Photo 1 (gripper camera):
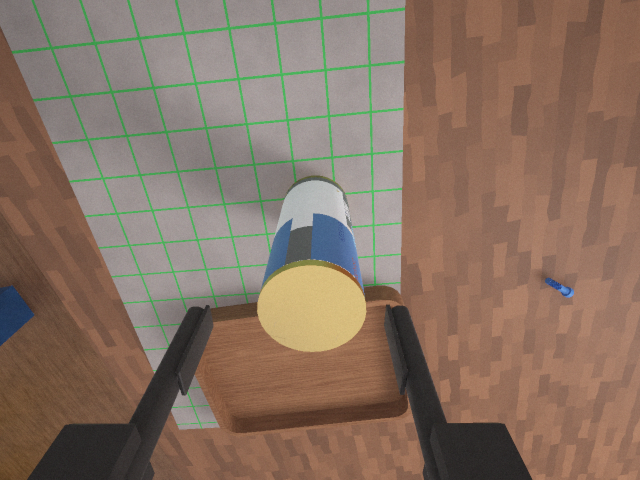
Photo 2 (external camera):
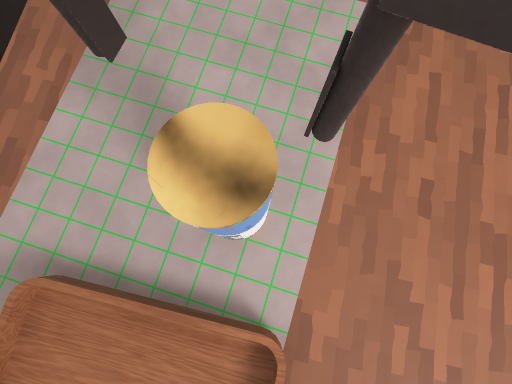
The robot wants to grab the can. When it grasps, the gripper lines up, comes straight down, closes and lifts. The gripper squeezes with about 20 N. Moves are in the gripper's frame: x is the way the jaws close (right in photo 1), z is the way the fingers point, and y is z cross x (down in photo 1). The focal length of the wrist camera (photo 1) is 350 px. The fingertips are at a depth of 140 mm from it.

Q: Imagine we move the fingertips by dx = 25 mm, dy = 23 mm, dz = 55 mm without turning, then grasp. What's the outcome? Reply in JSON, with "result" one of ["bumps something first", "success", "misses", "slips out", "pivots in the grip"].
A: {"result": "bumps something first"}

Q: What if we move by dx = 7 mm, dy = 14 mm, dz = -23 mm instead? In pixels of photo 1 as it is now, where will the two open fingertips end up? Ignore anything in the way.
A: (219, 388) and (411, 388)

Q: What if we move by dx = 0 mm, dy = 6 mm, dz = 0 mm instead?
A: (214, 327) and (383, 326)

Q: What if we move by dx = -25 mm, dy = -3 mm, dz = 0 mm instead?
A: (148, 310) and (322, 309)

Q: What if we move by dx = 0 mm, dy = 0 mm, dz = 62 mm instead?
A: (242, 242) and (366, 241)

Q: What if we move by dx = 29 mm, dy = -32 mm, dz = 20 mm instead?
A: (284, 220) and (454, 219)

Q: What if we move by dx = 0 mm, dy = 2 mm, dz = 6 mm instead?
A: (216, 310) and (382, 310)

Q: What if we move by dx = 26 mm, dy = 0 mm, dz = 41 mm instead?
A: (286, 261) and (423, 260)

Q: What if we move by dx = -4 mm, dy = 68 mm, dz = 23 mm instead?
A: (235, 384) and (361, 383)
